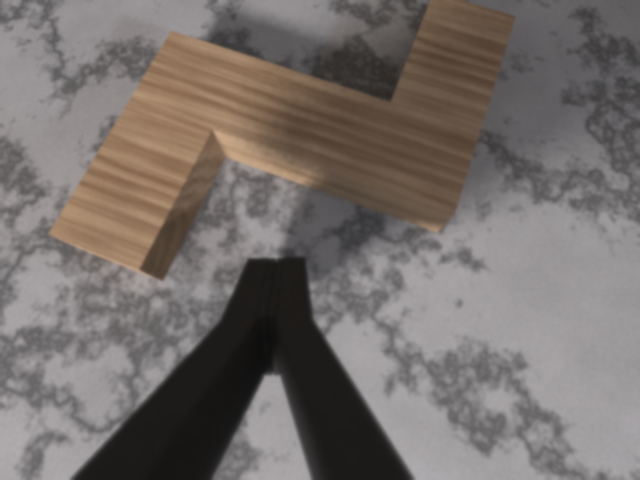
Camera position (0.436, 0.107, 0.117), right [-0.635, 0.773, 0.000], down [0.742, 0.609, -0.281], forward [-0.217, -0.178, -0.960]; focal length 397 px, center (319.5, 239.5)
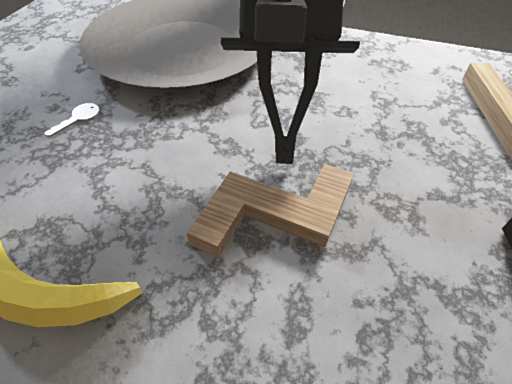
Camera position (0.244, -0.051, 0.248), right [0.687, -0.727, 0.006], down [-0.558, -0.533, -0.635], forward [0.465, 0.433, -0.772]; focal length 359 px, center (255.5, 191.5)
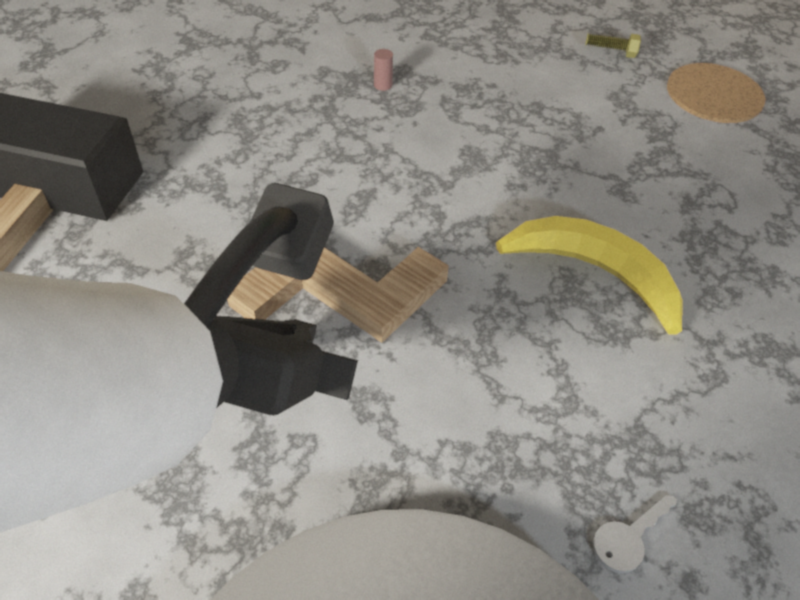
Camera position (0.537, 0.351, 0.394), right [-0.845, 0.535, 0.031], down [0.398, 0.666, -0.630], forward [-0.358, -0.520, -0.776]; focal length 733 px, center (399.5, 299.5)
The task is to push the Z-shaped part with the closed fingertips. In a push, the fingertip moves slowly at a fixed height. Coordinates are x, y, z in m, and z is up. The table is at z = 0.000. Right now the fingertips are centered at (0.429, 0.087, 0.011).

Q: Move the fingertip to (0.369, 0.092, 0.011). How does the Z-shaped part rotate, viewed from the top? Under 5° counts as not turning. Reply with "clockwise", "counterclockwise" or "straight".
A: counterclockwise

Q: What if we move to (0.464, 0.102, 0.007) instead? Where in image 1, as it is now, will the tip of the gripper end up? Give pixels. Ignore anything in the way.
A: (235, 430)
